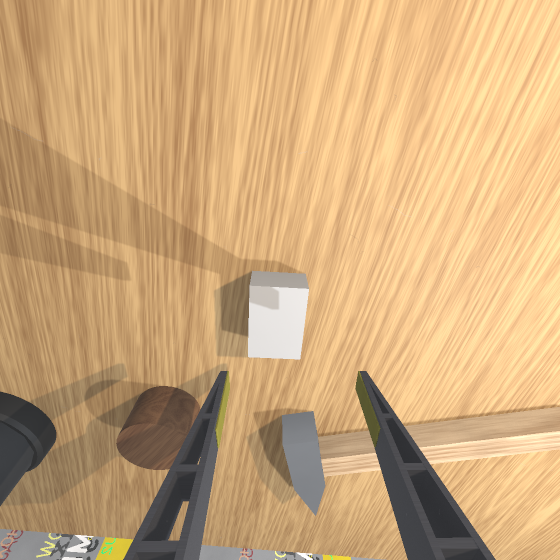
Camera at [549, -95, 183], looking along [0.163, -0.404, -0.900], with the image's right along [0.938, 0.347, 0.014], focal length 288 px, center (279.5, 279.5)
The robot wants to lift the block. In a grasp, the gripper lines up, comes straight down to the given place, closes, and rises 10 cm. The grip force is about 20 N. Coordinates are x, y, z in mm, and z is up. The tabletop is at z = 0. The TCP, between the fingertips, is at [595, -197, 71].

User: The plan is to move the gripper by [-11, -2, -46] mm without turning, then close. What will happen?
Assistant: The fingers miss it, and close on air.

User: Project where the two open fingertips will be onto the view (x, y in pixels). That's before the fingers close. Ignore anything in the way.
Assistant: [222, 325] and [322, 325]

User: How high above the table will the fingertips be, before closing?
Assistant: 25 mm

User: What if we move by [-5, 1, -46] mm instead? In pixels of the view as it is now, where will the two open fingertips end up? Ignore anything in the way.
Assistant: [233, 323] and [333, 324]

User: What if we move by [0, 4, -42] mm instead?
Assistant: [241, 325] and [343, 326]

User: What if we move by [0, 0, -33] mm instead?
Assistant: [237, 339] and [343, 340]

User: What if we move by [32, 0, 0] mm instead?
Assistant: [287, 394] and [409, 394]

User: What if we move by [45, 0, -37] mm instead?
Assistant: [303, 355] and [403, 355]

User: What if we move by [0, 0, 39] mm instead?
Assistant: [215, 454] and [381, 453]

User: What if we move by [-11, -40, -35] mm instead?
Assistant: [204, 377] and [302, 377]
